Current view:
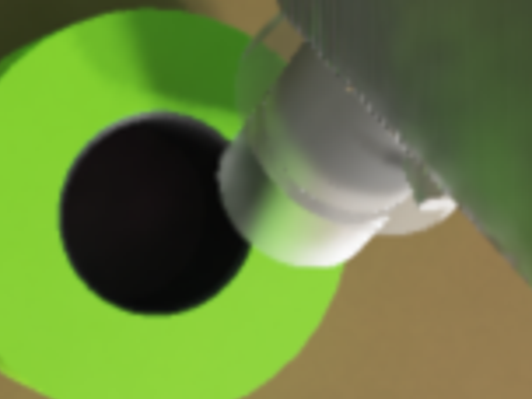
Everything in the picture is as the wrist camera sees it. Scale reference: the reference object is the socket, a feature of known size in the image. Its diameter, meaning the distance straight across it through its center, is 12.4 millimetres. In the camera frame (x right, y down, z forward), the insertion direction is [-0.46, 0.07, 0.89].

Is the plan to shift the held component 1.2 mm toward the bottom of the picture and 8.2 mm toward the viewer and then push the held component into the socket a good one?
Not yet. Swing the held component's rear end 28 degrees toward the bottom of the picture and 4 degrees toward the viewer, pivoting on its leading end. Then make that move, and push it straight in.

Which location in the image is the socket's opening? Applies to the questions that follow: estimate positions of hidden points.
(160, 213)

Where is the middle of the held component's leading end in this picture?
(295, 195)

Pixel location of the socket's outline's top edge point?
(163, 117)

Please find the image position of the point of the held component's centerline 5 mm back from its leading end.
(325, 157)

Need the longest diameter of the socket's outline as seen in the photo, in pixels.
193 px

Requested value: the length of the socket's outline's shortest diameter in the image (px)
186 px

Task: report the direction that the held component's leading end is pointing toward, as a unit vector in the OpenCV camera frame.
[-0.46, 0.52, 0.71]

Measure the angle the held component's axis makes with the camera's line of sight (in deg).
37 degrees

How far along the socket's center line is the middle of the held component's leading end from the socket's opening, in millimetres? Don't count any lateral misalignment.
2.6 mm

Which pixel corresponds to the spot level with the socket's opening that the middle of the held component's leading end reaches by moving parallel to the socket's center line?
(281, 195)
